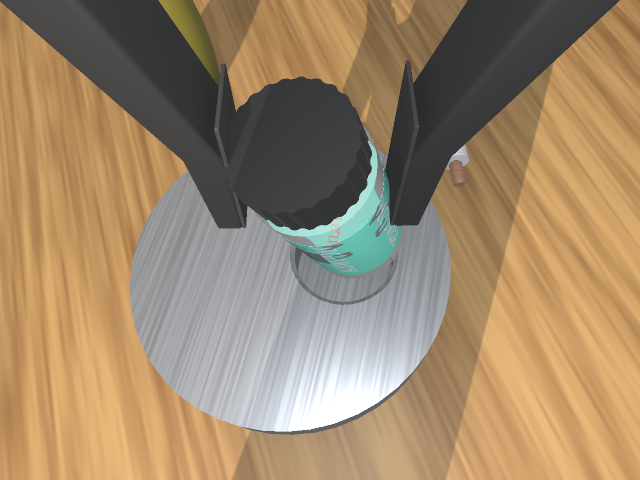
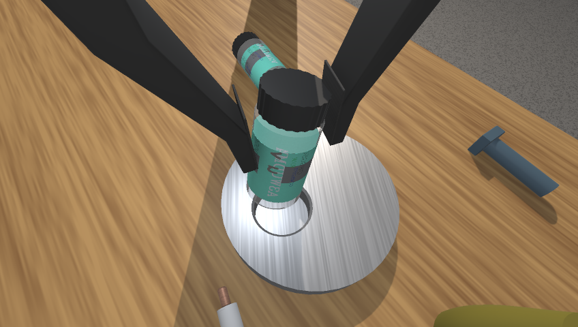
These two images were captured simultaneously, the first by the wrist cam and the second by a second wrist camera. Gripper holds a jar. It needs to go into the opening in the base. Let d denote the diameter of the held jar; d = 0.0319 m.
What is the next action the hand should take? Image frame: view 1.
Swing the jar's back end 12 deg right and 9 deg to the far side, pivoting on its lower end. Shift the jar 4.8 mm left and 2.9 mm to the far side. Then slide it straight in.
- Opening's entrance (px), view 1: [343, 252]
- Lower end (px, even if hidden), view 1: [356, 232]
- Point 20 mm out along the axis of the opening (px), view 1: [342, 229]
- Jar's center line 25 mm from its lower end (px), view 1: [338, 208]
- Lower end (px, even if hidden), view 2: [273, 188]
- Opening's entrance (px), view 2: [282, 206]
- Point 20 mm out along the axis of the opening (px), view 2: [282, 193]
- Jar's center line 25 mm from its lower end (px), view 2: [280, 158]
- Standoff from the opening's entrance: 23.3 mm
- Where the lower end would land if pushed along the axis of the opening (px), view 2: [273, 204]
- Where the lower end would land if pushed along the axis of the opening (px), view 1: [356, 259]

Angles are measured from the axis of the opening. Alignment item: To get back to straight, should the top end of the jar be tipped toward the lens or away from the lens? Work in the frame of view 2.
The top end should be tipped 12° toward the lens.

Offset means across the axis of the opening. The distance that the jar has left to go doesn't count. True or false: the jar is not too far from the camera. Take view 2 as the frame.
False

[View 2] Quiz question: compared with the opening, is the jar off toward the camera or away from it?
Away from it

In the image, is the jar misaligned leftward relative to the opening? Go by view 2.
Yes

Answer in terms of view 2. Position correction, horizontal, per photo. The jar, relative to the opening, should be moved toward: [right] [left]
Right
